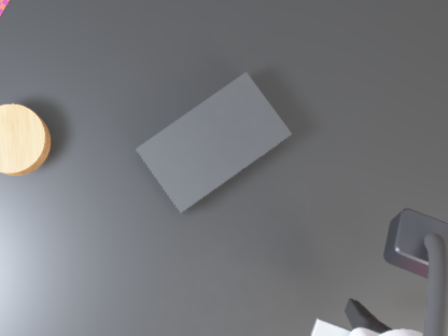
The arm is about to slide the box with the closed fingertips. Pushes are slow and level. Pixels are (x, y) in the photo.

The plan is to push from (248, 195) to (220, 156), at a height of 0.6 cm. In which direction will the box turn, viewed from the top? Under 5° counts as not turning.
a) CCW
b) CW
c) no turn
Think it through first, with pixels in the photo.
In the photo, it goes mostly up.
The center of mass is at (213, 143).
The push's line passes through the center of mass.
Pushing up, through the center of mass, slides it with almost no turn.
Answer: c
